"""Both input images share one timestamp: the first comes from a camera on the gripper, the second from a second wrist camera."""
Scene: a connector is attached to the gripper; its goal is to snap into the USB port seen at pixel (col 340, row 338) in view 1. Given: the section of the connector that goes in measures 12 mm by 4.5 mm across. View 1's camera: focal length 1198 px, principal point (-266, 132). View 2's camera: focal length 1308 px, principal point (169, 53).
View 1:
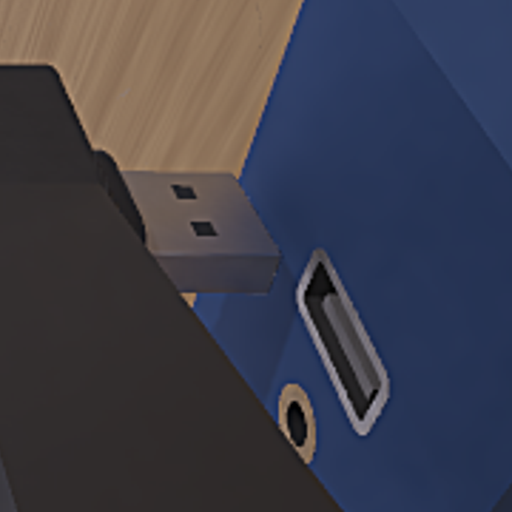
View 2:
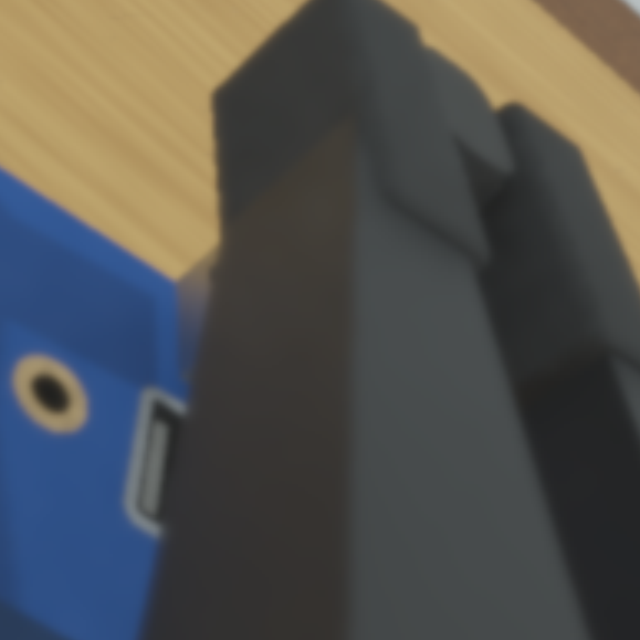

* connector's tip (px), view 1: (251, 231)
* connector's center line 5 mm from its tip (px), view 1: (195, 230)
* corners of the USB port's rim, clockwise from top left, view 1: (320, 257), (383, 384), (360, 424), (302, 298)
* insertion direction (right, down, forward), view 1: [1.00, -0.03, -0.01]
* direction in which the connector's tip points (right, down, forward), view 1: [1.00, 0.01, 0.02]
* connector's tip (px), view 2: (194, 338)
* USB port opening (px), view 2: (169, 466)
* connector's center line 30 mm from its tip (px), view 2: (436, 132)
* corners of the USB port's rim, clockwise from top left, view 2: (152, 395), (200, 425), (187, 544), (134, 512)
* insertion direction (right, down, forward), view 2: [-0.59, 0.67, 0.44]
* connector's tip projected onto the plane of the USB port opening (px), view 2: (176, 356)
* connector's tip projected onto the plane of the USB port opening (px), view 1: (282, 230)

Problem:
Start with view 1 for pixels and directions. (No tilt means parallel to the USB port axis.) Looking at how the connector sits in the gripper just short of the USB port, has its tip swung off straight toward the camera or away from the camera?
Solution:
Its tip has swung 2° away from the camera.

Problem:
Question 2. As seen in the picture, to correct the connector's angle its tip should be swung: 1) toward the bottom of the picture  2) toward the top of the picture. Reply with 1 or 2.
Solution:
2

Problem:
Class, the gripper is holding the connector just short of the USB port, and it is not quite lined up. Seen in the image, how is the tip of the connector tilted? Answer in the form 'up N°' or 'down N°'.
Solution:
down 2°

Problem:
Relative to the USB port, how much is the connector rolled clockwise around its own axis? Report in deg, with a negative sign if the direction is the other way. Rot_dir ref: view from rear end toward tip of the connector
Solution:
-8

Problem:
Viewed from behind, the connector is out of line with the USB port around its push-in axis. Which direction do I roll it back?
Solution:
Clockwise

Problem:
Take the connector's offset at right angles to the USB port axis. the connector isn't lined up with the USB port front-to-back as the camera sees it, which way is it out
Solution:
back, away from the camera

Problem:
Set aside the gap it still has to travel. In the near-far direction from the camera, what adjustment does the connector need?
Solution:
Move it nearer the camera.
